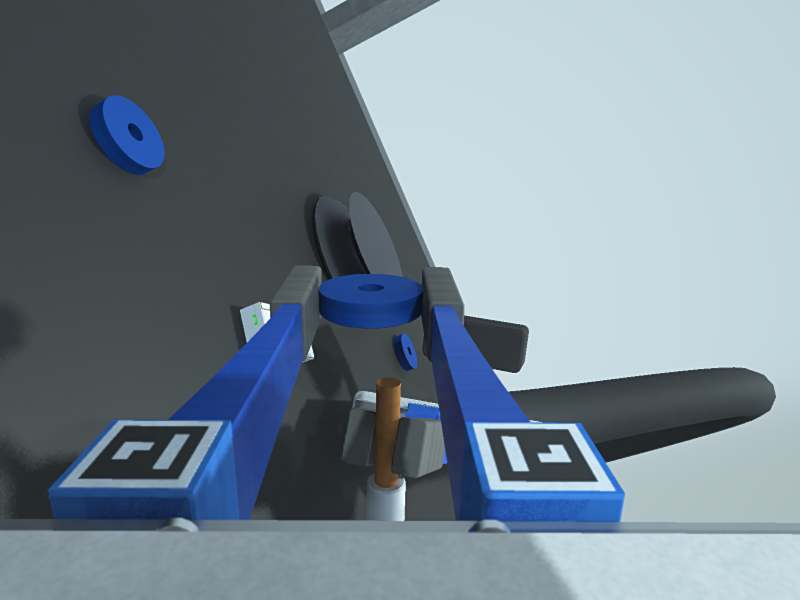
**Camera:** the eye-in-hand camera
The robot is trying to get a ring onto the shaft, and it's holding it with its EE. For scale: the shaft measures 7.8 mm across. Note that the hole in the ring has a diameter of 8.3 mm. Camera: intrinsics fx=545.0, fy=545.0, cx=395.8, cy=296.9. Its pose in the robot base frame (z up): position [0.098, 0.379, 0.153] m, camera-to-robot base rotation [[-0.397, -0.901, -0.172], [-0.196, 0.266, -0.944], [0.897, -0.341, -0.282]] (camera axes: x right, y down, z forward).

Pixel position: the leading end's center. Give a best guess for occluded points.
(371, 310)

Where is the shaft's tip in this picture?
(388, 382)

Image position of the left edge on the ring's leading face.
(319, 310)

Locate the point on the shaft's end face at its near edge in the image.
(388, 387)

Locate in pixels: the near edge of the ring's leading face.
(369, 328)

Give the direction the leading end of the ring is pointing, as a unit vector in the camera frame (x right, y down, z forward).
[-0.01, 0.95, 0.31]

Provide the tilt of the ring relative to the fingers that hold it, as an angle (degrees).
90 degrees

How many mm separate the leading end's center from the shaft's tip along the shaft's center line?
20.4 mm

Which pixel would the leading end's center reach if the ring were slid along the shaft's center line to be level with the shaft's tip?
(370, 368)

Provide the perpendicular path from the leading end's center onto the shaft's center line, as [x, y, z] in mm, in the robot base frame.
[-3.6, 9.2, 7.5]

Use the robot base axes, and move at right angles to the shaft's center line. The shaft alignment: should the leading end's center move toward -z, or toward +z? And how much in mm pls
+z, 7.5 mm

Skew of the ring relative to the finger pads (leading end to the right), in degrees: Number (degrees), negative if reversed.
0

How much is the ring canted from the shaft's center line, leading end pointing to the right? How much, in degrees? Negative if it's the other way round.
+1

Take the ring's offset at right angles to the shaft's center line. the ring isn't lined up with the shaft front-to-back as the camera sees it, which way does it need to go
forward, toward the camera

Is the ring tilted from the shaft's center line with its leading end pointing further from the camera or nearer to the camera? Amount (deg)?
further, 2 degrees

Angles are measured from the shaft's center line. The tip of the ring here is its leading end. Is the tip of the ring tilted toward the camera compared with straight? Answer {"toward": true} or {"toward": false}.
{"toward": false}

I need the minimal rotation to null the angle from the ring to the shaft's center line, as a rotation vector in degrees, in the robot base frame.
[1, 0, -2]
